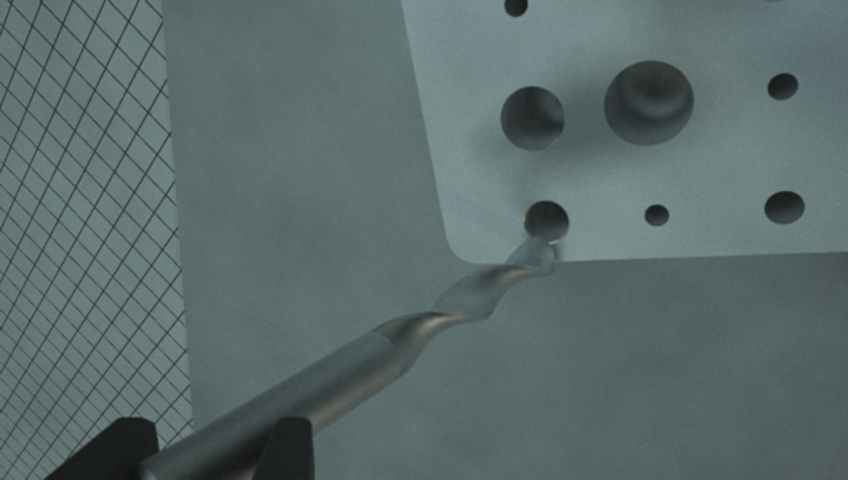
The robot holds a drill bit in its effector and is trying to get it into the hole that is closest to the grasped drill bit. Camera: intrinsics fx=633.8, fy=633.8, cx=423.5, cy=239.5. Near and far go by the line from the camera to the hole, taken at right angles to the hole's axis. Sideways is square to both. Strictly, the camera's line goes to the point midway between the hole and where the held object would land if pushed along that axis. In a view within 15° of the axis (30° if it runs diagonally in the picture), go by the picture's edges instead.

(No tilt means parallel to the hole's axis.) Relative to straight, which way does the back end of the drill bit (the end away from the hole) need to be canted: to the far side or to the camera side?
Camera side

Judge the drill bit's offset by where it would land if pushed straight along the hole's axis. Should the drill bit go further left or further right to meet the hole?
left

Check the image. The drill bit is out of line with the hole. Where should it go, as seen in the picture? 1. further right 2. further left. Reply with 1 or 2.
2

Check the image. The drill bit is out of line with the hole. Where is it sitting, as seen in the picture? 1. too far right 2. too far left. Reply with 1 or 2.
1

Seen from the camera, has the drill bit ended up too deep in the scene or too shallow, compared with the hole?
Too deep

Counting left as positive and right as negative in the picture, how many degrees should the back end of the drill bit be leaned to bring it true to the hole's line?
-18°

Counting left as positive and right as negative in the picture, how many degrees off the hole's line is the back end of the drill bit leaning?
18°
